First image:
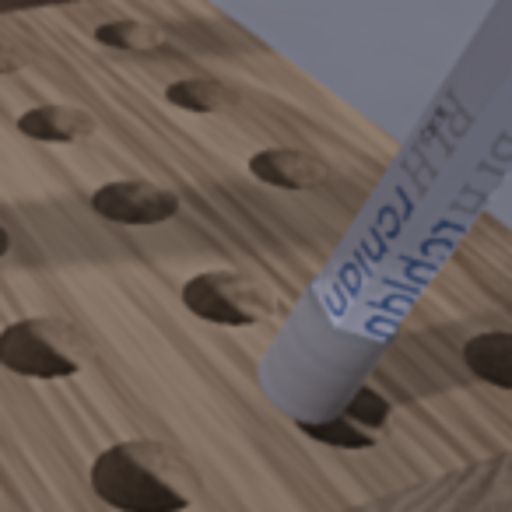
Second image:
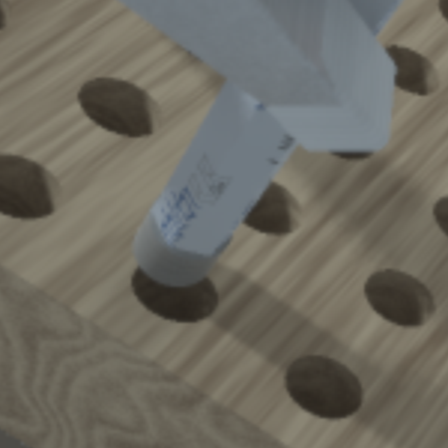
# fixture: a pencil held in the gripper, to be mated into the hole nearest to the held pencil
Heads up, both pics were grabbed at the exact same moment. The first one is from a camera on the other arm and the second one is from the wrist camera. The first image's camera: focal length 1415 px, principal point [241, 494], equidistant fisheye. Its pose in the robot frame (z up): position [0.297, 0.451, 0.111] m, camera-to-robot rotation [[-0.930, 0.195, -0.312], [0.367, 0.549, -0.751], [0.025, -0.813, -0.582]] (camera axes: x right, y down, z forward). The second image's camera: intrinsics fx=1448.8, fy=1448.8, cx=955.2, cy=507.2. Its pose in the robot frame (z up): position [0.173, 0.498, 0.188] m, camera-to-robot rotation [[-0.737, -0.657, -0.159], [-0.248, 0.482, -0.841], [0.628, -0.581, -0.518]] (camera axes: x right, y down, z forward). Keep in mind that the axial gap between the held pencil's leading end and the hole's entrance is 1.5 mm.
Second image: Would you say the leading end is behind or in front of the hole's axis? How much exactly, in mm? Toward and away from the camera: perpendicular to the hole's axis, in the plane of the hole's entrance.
4.5 mm behind
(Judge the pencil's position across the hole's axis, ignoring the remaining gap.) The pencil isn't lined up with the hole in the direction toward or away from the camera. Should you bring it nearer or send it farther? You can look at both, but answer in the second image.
Nearer
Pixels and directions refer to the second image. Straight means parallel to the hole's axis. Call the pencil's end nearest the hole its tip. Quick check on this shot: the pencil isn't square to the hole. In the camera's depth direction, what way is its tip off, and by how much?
Away from the camera, 20.2°
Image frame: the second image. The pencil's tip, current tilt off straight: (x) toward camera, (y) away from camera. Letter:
y
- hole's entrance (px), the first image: [343, 413]
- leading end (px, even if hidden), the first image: [298, 389]
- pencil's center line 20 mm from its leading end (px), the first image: [386, 261]
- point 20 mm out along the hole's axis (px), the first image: [373, 249]
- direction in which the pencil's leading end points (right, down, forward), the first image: [-0.38, 0.54, 0.75]
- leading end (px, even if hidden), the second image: [172, 254]
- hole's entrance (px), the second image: [175, 290]
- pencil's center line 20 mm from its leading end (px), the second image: [203, 205]
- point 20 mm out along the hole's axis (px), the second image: [217, 198]
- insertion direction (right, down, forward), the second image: [-0.61, 0.50, 0.62]
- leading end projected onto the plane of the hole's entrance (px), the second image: [169, 260]
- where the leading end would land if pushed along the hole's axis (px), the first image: [296, 401]
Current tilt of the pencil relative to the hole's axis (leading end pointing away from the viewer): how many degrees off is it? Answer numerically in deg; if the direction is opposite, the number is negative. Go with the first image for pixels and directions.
9.3
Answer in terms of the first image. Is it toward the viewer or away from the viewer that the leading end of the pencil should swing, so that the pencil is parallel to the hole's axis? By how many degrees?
9.3° toward
